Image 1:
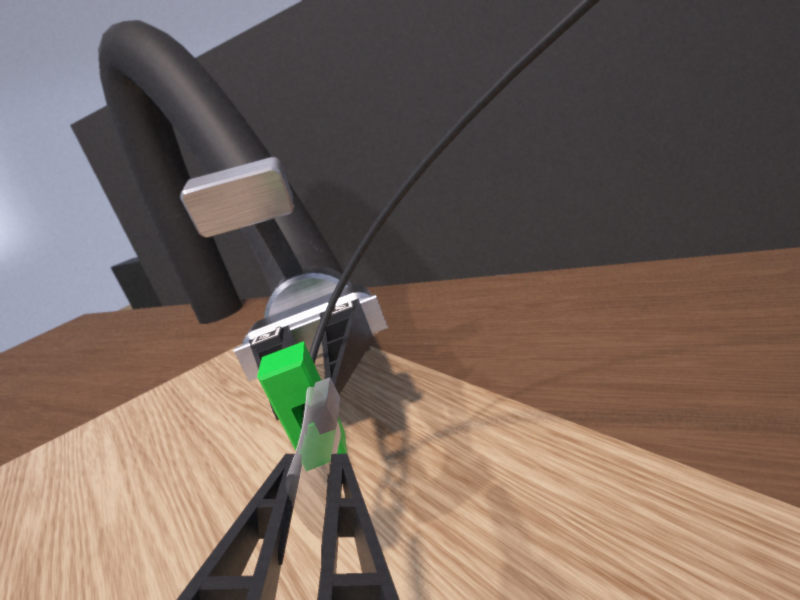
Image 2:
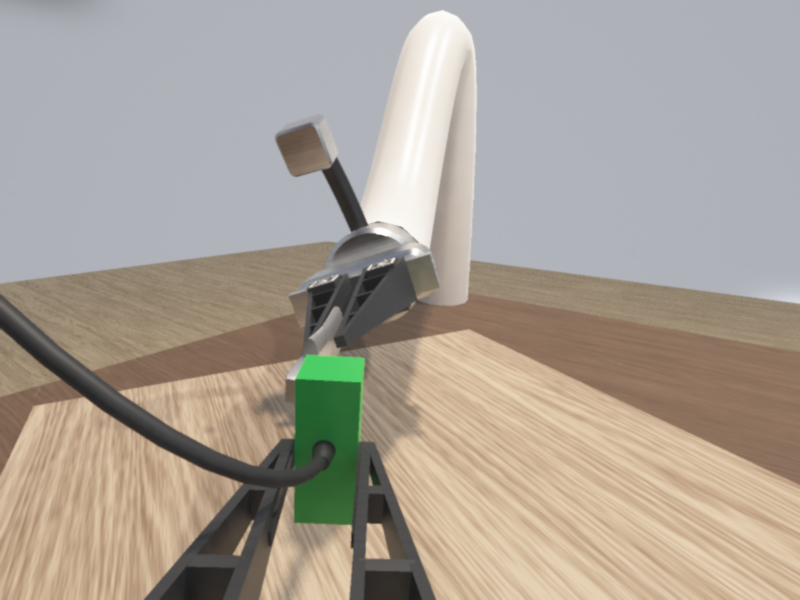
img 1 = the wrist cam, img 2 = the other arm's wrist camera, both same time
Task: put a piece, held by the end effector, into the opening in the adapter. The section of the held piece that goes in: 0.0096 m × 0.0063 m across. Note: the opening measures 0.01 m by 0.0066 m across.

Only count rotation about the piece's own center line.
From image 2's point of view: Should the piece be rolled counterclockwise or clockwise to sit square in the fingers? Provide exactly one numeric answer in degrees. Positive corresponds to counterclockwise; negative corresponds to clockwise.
23
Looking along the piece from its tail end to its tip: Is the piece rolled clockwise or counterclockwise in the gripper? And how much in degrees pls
counterclockwise, 23 degrees
